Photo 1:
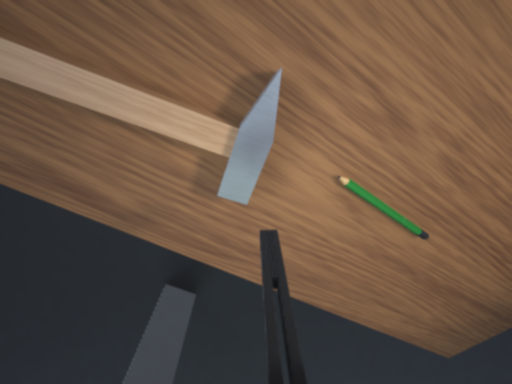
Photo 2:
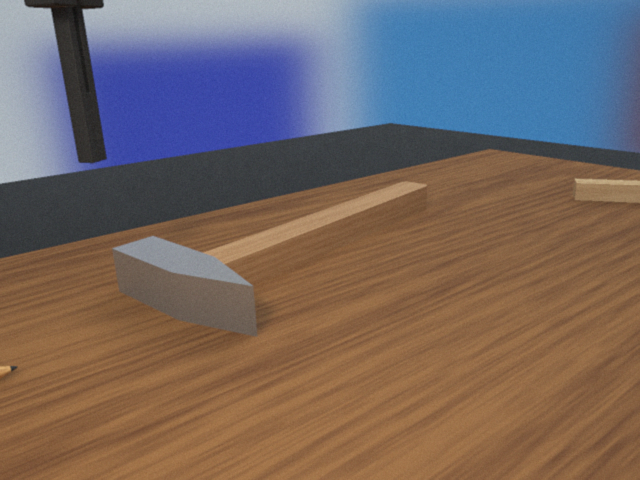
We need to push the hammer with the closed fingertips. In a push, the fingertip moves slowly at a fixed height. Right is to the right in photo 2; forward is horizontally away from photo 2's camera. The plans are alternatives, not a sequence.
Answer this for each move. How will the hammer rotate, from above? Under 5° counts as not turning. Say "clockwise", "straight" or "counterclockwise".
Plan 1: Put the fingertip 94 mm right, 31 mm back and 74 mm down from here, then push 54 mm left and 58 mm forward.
counterclockwise
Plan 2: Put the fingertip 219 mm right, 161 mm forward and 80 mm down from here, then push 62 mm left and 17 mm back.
counterclockwise
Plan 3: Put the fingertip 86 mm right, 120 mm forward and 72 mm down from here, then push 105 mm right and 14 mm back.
clockwise
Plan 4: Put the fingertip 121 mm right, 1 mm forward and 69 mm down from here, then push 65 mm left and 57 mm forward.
counterclockwise
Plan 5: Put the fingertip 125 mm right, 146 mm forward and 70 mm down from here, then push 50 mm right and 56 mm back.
clockwise
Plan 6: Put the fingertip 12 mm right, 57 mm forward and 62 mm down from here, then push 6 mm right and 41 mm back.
counterclockwise
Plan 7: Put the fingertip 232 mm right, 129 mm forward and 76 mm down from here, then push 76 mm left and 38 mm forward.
counterclockwise
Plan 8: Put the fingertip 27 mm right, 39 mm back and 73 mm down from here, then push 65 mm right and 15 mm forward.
counterclockwise
